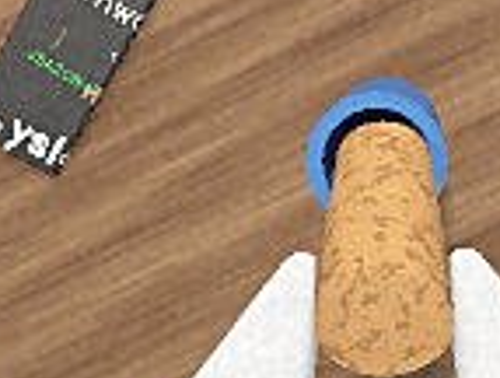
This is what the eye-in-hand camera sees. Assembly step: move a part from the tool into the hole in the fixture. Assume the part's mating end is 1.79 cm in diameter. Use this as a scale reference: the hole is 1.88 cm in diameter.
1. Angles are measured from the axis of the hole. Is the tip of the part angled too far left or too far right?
Too far left

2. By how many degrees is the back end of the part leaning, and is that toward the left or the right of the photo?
2°, toward the right.

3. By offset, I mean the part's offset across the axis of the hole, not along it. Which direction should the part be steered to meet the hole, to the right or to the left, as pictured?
It should be steered to the left.

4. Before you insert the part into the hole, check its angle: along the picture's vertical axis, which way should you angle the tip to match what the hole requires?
Down
